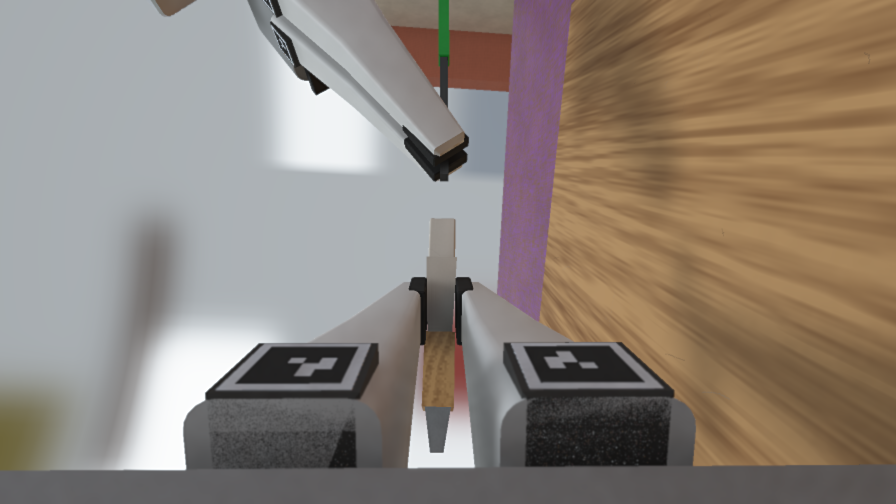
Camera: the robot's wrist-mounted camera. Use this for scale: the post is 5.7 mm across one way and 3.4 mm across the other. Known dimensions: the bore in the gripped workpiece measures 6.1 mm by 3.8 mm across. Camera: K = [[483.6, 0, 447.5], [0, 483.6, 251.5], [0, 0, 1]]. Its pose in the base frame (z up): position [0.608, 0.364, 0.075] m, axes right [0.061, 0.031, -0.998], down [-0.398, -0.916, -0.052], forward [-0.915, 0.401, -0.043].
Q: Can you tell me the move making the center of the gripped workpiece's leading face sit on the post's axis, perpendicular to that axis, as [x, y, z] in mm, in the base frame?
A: [-0.9, 0.0, -0.7]

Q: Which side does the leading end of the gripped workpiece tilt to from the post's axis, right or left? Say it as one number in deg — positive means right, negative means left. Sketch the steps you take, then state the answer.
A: Leading end at (442, 225)
50 mm back along its center line: (439, 356)
If it were straight, that would be at (442, 356)
The difference has a component of 3.6 px left
At about 2.93 px/mm, that's 3.6 / 2.93 = 1.2 mm
Its back end leans asin(1.2 / 50) = 1° that way, so its leading end points right
Answer: 1

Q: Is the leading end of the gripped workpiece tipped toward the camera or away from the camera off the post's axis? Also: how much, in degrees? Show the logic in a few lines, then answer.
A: If it were straight, the gripped workpiece would be seen about 63° from end-on
It's seen about 63° from end-on
Its back end leans 63 - 63 = 0°
Answer: 0°

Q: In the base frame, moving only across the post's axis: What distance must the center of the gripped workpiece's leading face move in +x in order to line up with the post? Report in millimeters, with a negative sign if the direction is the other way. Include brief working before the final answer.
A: Move right ≈ 0.7 mm, along [0.05, 0.04, -1.00]
Move away from the camera ≈ 0.9 mm, along [-1.00, 0.00, -0.05]
x: 0.7 × 0.05 + 0.9 × -1.0 = -0.9 mm
Answer: -0.9

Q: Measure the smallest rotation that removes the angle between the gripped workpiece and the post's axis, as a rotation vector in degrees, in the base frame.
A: [1, 0, 0]

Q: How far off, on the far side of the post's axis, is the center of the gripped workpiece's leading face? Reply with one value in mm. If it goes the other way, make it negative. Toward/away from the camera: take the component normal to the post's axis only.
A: -0.9
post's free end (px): (444, 177)
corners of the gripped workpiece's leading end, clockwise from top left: (429, 217), (455, 218), (454, 232), (430, 231)
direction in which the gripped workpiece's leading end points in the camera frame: [0.02, -0.91, 0.40]

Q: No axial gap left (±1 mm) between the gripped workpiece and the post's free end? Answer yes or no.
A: no
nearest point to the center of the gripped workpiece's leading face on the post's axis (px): (444, 226)
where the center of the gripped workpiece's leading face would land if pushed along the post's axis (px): (442, 176)
